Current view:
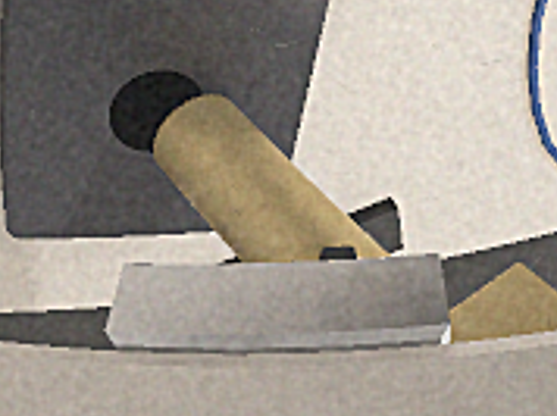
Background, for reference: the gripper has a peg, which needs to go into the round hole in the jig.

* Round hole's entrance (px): [157, 112]
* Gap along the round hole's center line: 4 mm
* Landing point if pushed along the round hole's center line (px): [183, 113]
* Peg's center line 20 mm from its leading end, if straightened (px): [219, 196]

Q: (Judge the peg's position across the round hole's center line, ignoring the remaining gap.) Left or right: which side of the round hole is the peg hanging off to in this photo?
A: right

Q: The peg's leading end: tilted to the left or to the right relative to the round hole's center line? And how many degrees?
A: 16 degrees left

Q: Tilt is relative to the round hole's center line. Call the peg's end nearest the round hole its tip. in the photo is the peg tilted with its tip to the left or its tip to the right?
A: left

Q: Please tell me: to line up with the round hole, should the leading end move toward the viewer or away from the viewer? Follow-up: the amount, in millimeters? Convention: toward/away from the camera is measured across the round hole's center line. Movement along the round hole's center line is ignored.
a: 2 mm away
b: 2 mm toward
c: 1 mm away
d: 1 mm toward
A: b

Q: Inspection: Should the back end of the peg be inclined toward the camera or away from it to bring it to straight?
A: The back end should be inclined 15° toward the camera.
